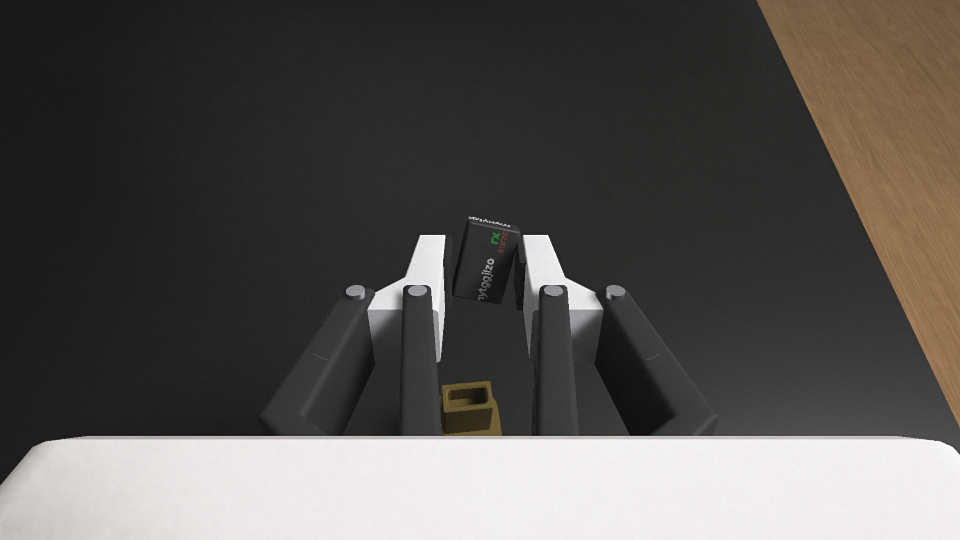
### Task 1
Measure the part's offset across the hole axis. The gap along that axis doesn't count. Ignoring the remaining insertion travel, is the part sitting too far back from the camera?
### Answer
No.
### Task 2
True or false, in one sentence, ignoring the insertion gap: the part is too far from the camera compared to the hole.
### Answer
False, it is not too far from the camera.
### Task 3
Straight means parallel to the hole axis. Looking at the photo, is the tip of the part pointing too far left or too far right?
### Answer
It's pointing too far left.
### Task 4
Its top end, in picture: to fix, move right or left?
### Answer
left
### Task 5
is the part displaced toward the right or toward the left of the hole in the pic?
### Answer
toward the right
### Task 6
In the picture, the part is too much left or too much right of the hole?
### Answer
Too much right
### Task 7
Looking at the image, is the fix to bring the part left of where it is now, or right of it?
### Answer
The fix is to bring it left.
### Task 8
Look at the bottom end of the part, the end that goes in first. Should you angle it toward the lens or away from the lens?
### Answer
away
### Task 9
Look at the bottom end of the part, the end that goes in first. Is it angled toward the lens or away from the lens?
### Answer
toward
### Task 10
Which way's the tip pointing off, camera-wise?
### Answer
Toward the camera.
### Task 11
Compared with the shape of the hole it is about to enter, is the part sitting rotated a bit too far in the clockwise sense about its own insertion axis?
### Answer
Yes
